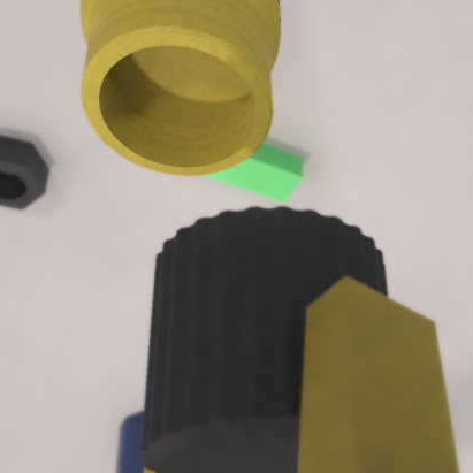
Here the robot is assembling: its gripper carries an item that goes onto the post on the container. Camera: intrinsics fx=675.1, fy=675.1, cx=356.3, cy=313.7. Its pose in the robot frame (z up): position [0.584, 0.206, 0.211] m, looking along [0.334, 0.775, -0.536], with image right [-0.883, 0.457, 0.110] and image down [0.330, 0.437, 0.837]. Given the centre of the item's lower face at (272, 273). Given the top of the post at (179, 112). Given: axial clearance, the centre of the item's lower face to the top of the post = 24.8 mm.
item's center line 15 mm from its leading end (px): (273, 365)
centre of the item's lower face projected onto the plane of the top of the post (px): (266, 157)
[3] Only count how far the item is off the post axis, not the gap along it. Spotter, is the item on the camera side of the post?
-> No
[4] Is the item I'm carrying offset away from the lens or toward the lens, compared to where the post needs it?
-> It's offset away from the lens.
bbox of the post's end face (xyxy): [85, 33, 269, 175]
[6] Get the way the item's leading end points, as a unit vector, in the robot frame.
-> [-0.08, -0.07, -0.99]
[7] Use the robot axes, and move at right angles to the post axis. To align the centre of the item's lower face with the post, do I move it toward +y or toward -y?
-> -y
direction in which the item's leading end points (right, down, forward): [-0.07, -0.89, 0.46]
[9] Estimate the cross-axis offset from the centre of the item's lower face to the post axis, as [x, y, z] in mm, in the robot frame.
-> [5.8, -15.4, 0.0]
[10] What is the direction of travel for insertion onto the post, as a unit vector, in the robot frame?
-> [0.00, 0.00, -1.00]
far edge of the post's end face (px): (184, 175)
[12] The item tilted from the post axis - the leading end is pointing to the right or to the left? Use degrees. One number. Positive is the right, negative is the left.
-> 1.4
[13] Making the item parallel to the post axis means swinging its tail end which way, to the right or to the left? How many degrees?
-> 1.4 degrees right
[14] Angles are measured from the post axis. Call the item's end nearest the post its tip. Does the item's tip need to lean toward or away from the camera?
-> It needs to lean away from the camera.
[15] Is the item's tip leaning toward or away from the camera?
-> It's leaning toward the camera.
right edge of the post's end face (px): (269, 116)
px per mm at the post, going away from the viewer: 5.1
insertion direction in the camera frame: [-0.11, -0.84, 0.54]
